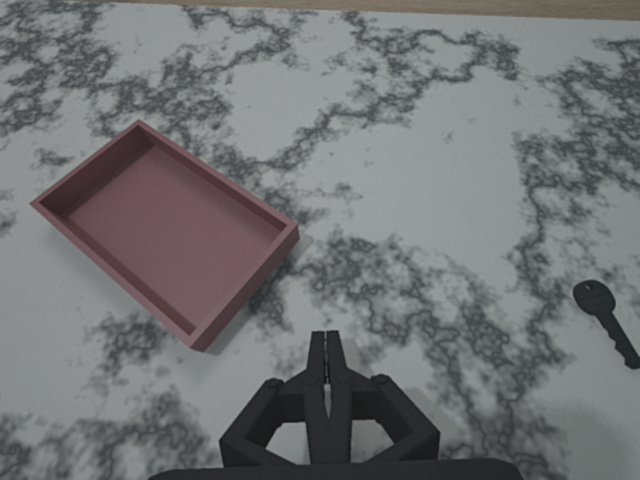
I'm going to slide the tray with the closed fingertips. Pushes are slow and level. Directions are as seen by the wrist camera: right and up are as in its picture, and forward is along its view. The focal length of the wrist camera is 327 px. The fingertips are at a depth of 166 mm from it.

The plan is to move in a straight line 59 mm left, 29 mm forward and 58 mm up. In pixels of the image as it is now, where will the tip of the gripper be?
[225, 229]

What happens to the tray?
It slides, and turns counterclockwise by about 10° (seen from above).
